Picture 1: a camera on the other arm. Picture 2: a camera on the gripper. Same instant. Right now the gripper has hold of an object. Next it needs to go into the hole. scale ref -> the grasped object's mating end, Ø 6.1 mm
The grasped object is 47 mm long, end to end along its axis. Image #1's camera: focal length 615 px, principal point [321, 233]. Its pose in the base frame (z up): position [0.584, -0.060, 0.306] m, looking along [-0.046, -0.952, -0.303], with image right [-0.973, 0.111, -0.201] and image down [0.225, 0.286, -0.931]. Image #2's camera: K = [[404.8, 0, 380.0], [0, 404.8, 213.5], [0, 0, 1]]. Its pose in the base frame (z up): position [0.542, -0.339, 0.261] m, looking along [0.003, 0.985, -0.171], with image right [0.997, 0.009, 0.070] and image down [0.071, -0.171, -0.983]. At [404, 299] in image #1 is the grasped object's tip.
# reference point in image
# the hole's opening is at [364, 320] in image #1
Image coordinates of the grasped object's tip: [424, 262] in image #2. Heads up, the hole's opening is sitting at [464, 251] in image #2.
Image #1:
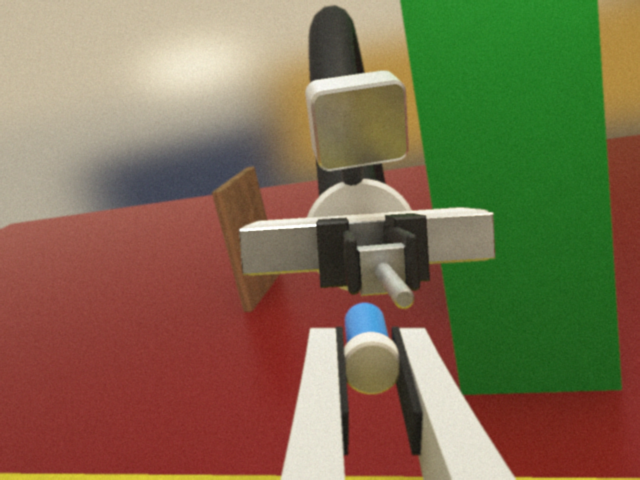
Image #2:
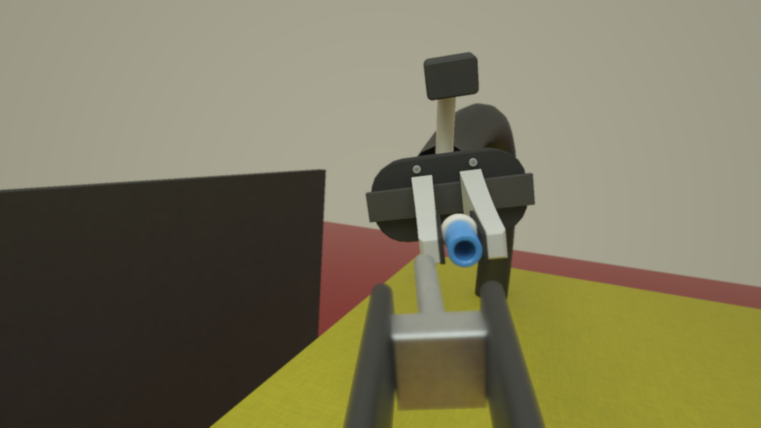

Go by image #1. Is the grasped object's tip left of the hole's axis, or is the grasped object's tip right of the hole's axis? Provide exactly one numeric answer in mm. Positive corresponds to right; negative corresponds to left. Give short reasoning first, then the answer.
Tip at [404, 299], hole at [364, 320]
Gap along the axis ≈ 12.1 mm
Pushed straight in, it lands at [410, 315]
Its miss has a component of 45.7 px right
Scale that way ≈ 3.63 px/mm
Offset = 45.7 / 3.63 = 12.6 mm
=> 12.6

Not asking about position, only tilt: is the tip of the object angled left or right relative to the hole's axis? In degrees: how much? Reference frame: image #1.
right, 5 degrees

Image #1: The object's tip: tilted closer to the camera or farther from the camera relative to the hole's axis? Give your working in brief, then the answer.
Tip at [404, 299]
30 mm back along its center line: [387, 277]
If it were straight, that would be at [393, 265]
The difference has a component of 9.6 px farther from the camera
At about 2.74 px/mm, that's 9.6 / 2.74 = 3.5 mm
Its tail end leans asin(3.5 / 30) = 7° that way, so its tip points closer to the camera
=> closer
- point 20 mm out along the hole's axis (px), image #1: [360, 293]
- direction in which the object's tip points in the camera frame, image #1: [0.06, 0.15, -0.99]
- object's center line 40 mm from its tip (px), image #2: [437, 349]
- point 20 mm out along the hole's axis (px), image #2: [471, 272]
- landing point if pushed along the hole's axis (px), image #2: [424, 250]

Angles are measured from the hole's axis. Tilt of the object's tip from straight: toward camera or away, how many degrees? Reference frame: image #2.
Toward, 8°

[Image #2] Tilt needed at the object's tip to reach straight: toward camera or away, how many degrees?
Away, 8°
